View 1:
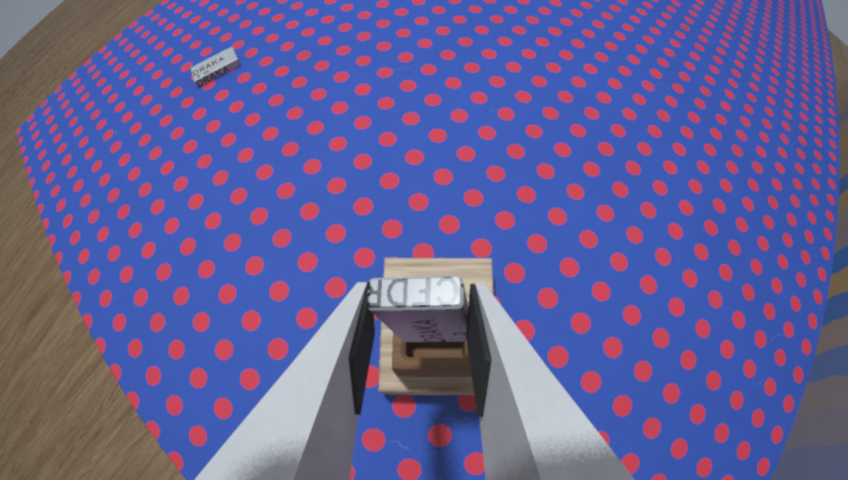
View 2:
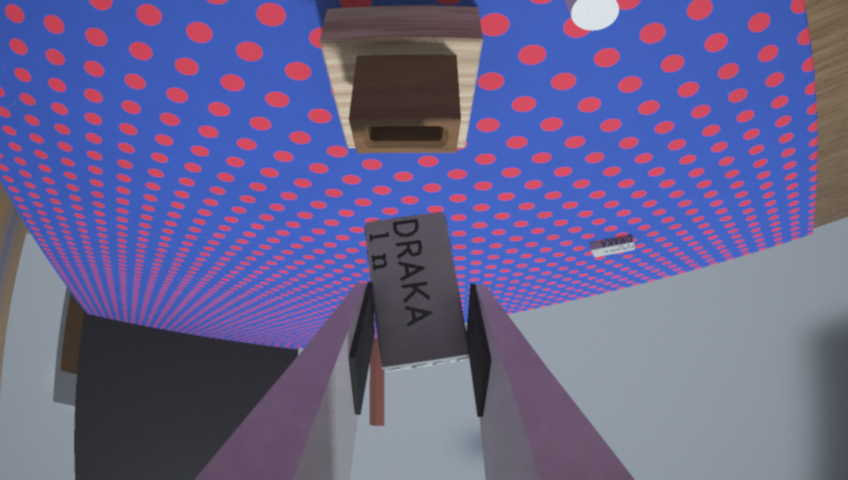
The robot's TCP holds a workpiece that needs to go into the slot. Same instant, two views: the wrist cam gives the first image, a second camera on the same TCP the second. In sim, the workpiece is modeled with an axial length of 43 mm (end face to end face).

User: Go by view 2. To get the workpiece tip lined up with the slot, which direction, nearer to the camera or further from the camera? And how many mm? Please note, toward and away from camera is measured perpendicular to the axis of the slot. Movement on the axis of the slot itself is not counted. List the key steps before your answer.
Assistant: Tip at (404, 221), slot at (405, 137)
Gap along the axis ≈ 30.3 mm
Pushed straight in, it lands at (406, 137)
Its miss has a component of 0.1 px further from the camera
Scale that way ≈ 1.7 px/mm
Offset = 0.1 / 1.7 = 0.1 mm
Answer: Nearer, 0.1 mm
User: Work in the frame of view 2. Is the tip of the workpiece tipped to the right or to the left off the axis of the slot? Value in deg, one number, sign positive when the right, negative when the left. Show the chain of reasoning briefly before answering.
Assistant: Tip at (404, 221)
30 mm back along its center line: (419, 319)
If it were straight, that would be at (403, 320)
The difference has a component of 16.0 px to the right
At about 3.61 px/mm, that's 16.0 / 3.61 = 4.4 mm
Its tail end leans asin(4.4 / 30) = 8° that way, so its tip points to the left
Answer: -8
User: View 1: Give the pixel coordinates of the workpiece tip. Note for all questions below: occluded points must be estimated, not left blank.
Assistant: (436, 330)
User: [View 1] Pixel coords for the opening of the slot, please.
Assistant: (435, 345)
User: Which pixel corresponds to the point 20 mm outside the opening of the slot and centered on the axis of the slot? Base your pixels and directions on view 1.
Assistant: (436, 336)
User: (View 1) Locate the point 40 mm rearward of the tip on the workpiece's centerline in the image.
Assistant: (415, 295)
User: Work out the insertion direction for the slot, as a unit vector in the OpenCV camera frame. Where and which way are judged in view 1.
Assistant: [0.01, 0.42, 0.91]
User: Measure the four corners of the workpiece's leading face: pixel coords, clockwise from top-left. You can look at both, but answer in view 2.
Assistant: (366, 221), (441, 211), (440, 220), (369, 230)
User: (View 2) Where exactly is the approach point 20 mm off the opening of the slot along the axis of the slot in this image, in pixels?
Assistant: (404, 190)
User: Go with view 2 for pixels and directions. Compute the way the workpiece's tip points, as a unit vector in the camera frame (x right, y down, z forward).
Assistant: [-0.15, -0.93, 0.34]
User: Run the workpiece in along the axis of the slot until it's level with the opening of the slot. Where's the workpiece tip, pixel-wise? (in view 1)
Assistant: (434, 345)
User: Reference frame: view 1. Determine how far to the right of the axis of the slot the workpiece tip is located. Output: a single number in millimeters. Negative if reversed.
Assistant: -0.3
